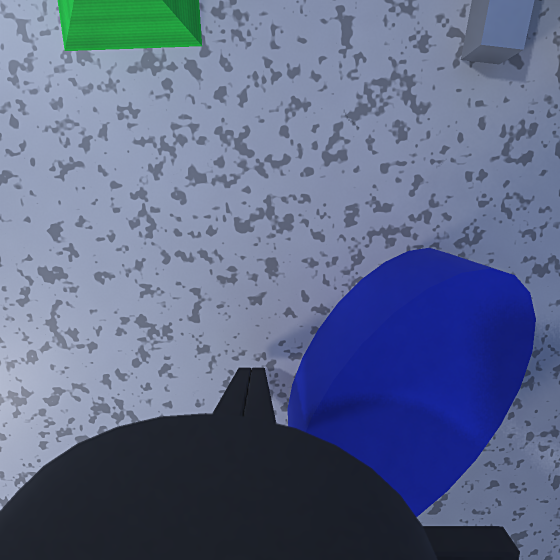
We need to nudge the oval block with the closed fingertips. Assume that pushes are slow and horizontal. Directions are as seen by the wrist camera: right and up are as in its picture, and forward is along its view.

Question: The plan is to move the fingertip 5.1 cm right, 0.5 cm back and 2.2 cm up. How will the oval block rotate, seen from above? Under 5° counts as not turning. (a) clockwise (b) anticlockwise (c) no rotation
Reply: a

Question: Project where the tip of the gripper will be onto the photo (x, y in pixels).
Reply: (385, 316)

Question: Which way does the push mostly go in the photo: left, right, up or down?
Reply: right

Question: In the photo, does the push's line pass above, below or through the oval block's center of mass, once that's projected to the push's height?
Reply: Above it

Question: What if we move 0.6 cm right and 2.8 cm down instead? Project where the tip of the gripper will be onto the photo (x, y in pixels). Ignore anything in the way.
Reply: (268, 444)
